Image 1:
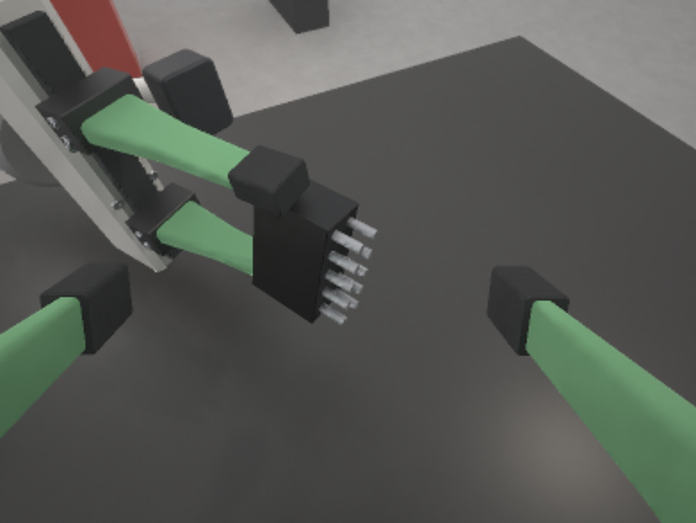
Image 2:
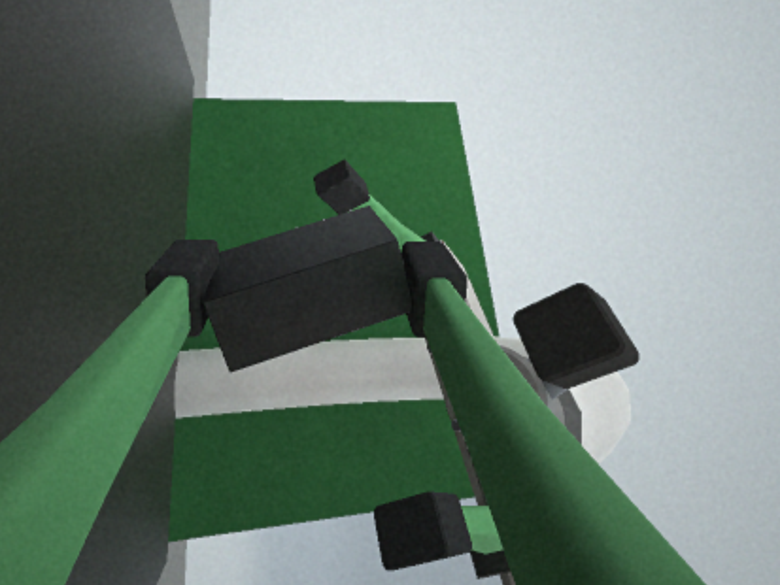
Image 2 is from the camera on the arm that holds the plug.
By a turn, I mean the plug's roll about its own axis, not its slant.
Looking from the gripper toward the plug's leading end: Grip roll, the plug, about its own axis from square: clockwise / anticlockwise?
anticlockwise
